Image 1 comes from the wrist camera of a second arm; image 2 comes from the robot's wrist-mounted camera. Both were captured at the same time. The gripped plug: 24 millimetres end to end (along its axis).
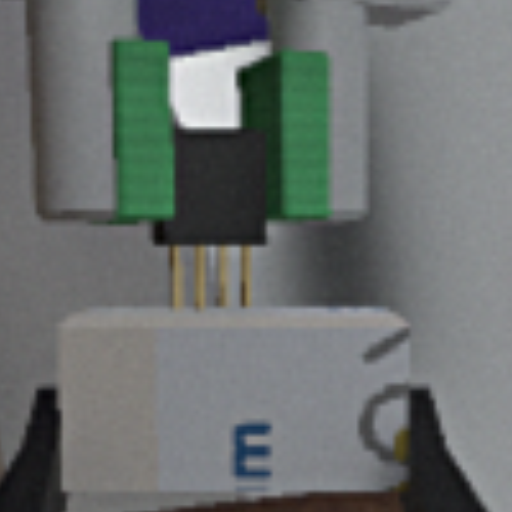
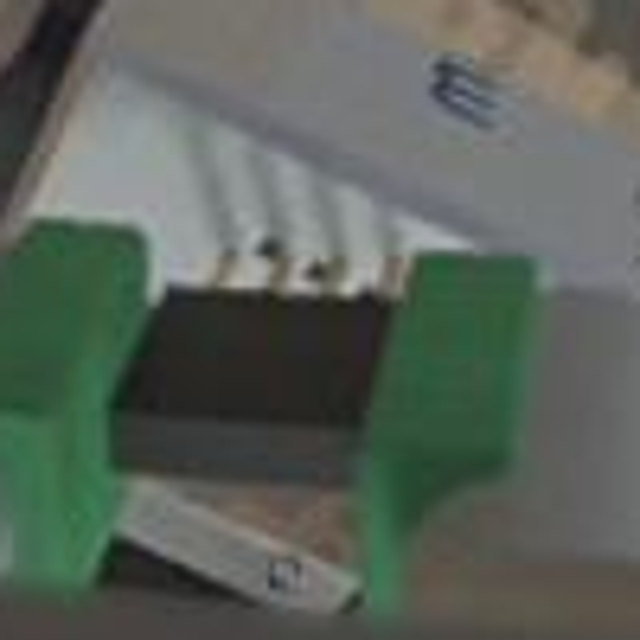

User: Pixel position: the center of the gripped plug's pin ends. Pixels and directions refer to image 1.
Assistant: (212, 308)

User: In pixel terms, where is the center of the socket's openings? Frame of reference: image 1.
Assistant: (230, 310)

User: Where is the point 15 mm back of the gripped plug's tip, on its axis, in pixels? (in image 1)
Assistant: (209, 195)

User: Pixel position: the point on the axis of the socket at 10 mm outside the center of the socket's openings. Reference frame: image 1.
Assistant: (229, 234)

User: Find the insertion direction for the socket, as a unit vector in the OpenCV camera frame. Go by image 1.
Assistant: [0.00, 0.99, 0.17]

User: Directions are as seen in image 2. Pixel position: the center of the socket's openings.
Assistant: (342, 284)

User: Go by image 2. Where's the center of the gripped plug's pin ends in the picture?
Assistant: (313, 260)

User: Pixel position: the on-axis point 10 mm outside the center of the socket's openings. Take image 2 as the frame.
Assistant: (318, 366)

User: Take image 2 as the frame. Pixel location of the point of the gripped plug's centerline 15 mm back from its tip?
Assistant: (270, 375)

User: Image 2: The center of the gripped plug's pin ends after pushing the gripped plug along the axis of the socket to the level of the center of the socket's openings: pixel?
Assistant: (313, 258)

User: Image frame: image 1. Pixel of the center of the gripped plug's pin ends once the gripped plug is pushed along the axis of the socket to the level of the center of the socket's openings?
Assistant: (212, 309)

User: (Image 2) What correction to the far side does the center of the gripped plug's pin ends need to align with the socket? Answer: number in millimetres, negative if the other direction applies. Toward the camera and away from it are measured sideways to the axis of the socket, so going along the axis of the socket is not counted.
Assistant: +1

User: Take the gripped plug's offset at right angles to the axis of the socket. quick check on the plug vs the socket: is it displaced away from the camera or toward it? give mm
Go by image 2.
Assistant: toward the camera, 1 mm

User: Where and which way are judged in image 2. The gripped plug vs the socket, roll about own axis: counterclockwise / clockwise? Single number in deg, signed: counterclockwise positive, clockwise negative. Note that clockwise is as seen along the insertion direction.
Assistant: +26

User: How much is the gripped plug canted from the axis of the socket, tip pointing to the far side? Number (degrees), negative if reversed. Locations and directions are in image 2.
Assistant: +2

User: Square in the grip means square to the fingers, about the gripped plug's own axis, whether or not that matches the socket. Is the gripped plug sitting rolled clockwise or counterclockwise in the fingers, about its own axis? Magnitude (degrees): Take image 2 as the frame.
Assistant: 1° counterclockwise

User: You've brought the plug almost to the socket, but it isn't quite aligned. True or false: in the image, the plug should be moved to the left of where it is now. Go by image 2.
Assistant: False

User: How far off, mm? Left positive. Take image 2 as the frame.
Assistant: 2 mm
